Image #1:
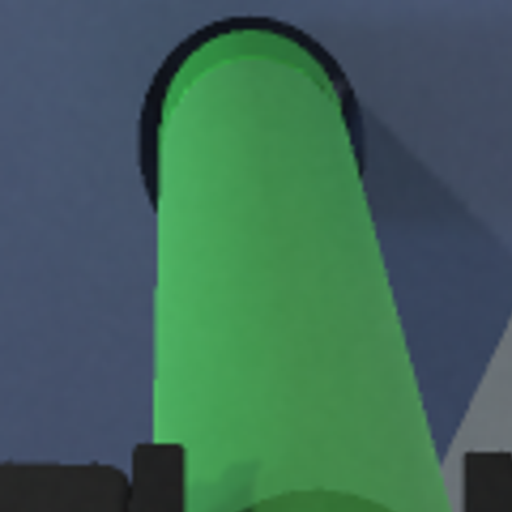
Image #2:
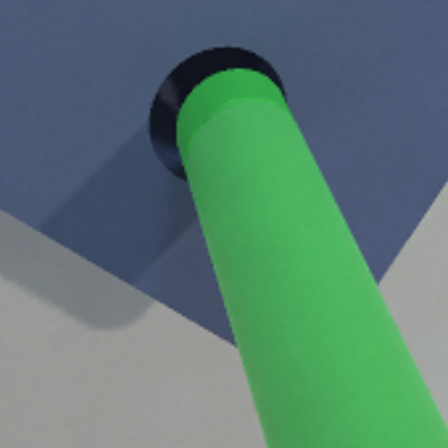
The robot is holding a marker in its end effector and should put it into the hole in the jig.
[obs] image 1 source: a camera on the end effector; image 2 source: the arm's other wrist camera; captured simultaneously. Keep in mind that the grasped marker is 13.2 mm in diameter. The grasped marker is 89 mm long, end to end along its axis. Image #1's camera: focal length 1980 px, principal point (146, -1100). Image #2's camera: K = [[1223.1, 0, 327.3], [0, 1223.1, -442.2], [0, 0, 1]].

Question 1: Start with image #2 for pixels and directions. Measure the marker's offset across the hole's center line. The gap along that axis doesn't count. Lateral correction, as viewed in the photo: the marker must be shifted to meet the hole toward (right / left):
Left
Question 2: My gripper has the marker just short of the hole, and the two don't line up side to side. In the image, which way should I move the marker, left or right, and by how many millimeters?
Left, 1 mm
